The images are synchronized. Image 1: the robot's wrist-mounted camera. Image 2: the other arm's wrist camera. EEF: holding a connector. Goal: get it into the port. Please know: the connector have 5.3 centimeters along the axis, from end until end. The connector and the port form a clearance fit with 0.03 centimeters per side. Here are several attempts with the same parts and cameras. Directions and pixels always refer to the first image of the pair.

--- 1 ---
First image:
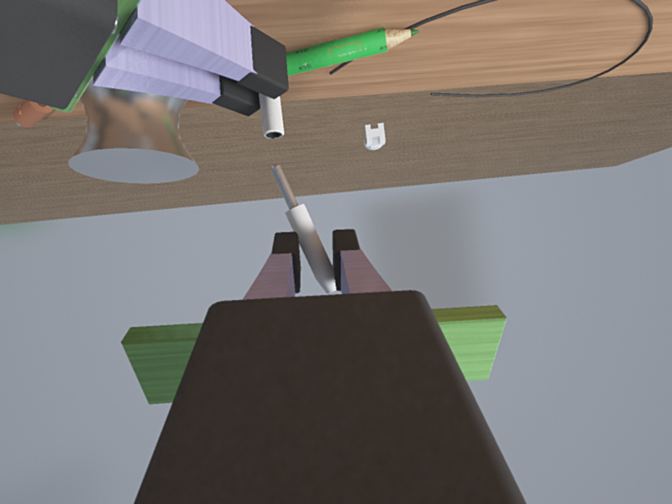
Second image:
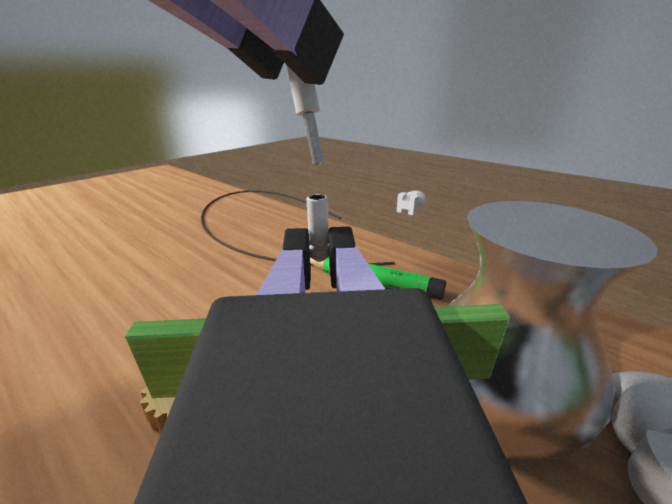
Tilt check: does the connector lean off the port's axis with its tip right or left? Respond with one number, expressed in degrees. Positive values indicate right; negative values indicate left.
-18

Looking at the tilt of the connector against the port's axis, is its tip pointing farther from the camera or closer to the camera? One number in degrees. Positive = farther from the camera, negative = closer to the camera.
-4

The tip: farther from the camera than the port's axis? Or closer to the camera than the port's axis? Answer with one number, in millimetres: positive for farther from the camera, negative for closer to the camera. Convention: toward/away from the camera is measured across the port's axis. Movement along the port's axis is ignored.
+0.4
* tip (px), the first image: [274, 166]
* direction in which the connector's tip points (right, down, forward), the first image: [-0.42, -0.91, -0.06]

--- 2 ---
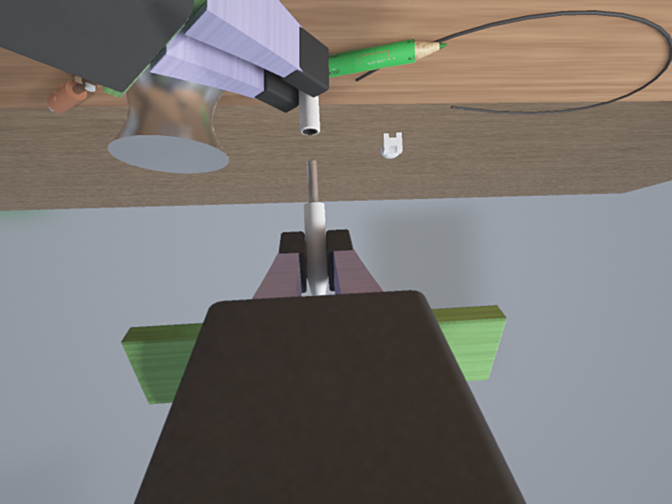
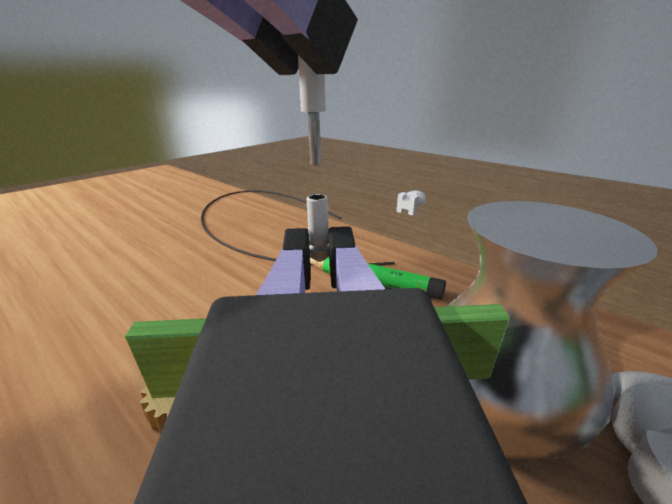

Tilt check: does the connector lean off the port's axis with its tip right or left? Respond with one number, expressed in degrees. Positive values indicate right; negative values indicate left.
0

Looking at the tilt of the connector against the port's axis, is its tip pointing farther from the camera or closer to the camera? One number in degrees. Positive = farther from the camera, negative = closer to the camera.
0

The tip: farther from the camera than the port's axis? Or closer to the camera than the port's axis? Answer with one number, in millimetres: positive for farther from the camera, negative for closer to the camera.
0.0
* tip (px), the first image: [311, 160]
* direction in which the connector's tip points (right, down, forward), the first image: [-0.05, -1.00, 0.08]

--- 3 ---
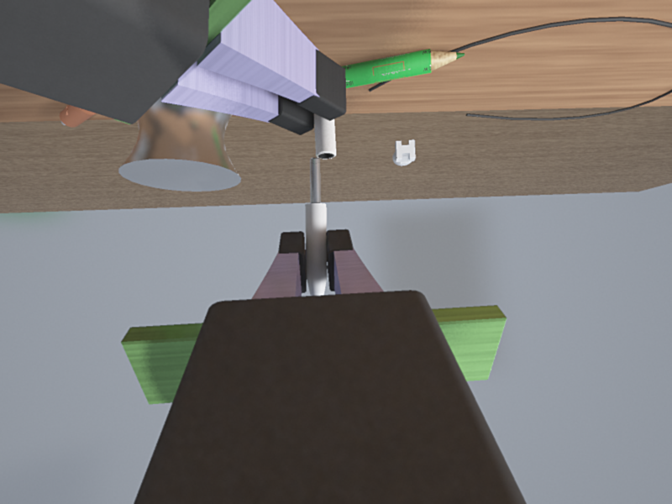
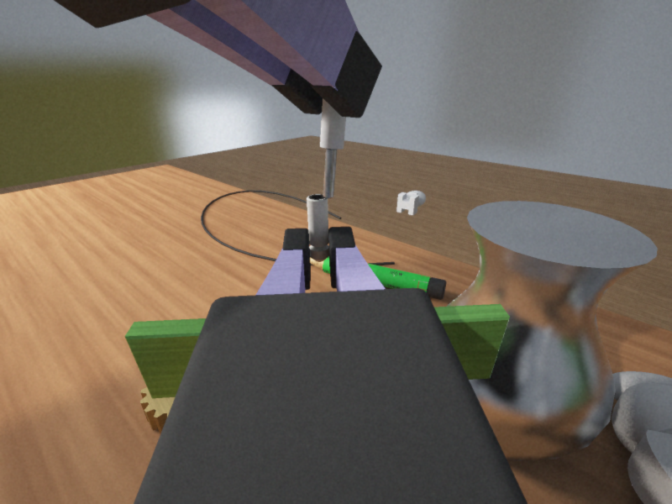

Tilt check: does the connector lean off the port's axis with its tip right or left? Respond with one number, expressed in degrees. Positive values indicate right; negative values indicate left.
+2

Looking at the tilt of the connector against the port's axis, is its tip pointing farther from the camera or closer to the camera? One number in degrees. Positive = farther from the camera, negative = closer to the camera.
-6

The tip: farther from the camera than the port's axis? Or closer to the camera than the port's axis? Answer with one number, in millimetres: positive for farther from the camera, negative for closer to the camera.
+1.3
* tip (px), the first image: [314, 158]
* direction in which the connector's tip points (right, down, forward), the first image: [-0.01, -1.00, -0.02]

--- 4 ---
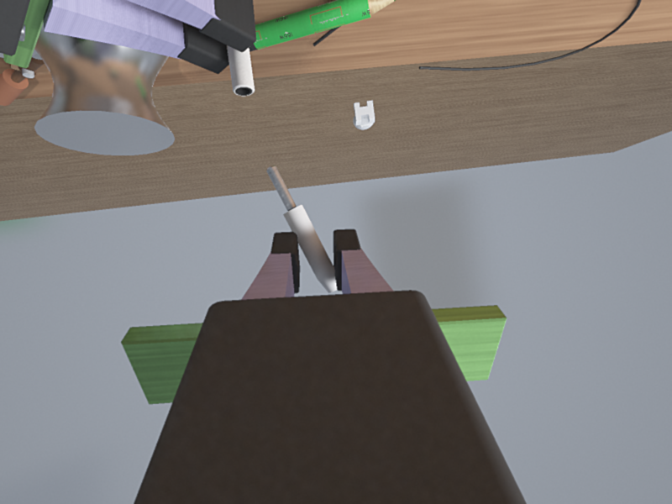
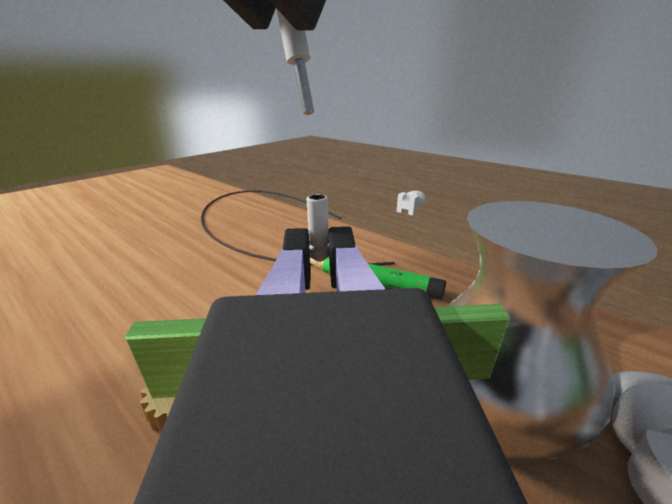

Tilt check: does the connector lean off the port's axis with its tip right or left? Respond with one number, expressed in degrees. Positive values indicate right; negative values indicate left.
-20

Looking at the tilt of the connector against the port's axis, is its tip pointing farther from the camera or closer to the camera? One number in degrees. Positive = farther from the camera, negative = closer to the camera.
-5

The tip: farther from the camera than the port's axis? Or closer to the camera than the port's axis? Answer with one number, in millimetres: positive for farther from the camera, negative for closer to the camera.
+2.8
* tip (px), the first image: [270, 167]
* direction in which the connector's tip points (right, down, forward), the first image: [-0.45, -0.88, -0.12]

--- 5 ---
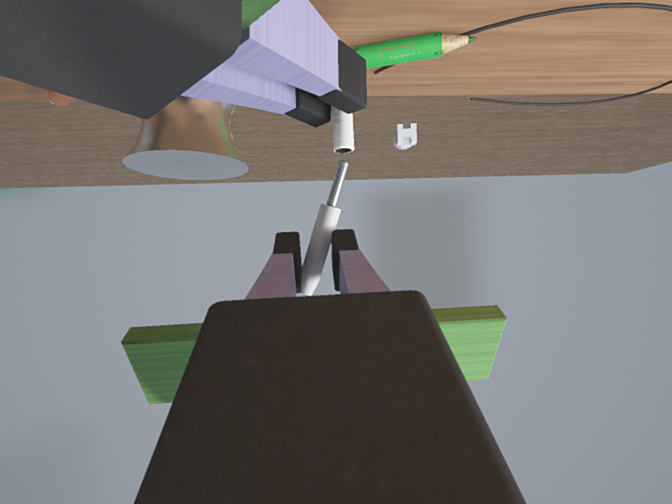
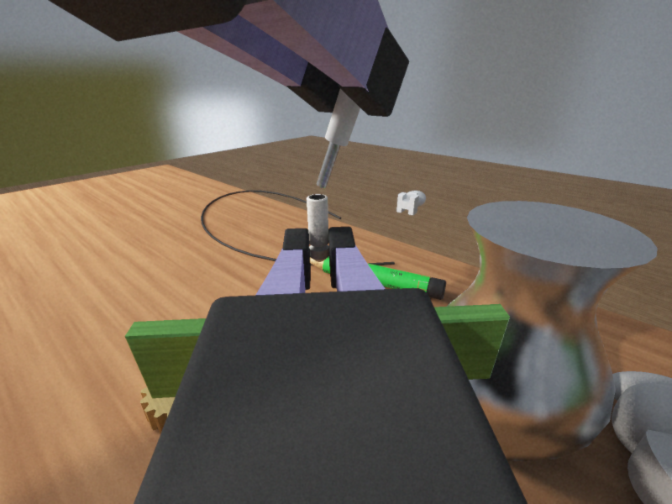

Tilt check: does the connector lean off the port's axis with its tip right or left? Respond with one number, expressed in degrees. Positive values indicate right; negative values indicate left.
+20

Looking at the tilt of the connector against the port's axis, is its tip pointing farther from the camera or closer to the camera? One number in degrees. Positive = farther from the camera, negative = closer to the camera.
-6

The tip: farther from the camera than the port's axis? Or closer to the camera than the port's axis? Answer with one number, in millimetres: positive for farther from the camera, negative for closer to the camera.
+2.7
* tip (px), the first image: [344, 161]
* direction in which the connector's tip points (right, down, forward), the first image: [0.29, -0.95, -0.09]

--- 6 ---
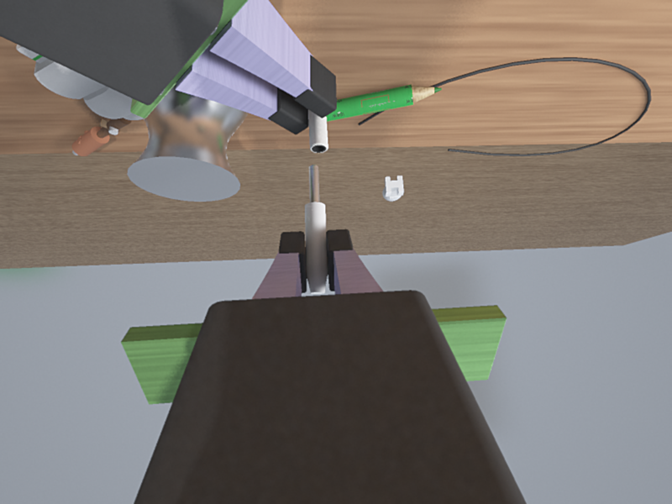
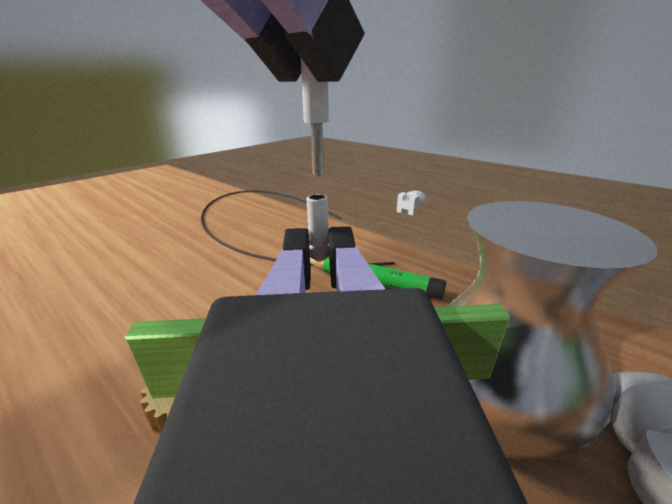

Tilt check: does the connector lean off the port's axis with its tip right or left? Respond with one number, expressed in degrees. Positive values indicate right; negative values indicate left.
+1

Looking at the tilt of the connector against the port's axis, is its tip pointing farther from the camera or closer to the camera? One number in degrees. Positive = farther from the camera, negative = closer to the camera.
+1

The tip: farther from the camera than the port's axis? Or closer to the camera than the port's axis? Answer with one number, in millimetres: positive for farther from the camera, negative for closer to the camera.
-1.7
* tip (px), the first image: [313, 166]
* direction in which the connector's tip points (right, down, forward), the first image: [-0.04, -0.97, 0.25]
